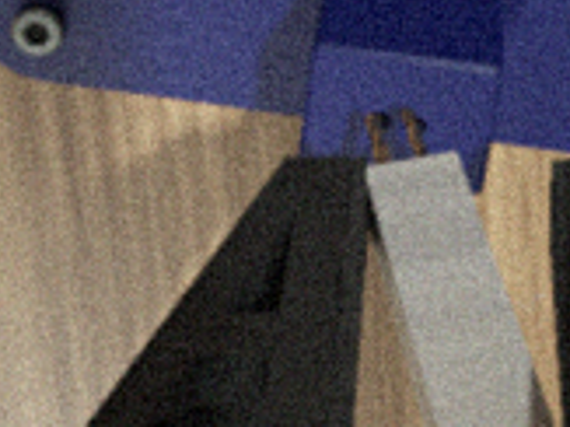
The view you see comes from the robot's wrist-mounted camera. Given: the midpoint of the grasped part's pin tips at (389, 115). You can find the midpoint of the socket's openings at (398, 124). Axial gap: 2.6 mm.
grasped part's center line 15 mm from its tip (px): (442, 283)
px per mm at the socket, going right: 14.3
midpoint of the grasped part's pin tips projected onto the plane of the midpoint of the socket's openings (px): (392, 92)
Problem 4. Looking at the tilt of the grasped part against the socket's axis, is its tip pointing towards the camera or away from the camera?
towards
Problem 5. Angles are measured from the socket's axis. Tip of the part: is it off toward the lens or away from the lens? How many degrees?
Toward the lens, 2°
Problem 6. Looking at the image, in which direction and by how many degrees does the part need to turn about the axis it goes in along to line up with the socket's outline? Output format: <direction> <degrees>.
clockwise 8
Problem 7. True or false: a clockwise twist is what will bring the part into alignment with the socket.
True
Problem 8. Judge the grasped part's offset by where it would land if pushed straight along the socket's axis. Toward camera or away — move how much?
2.6 mm away from the camera.
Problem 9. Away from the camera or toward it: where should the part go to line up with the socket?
Away from it
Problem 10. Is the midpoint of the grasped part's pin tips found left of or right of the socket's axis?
left
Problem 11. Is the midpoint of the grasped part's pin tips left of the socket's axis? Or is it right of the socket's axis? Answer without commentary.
left
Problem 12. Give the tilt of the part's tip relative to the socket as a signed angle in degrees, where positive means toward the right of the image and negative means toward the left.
-17°
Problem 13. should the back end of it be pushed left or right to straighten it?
left
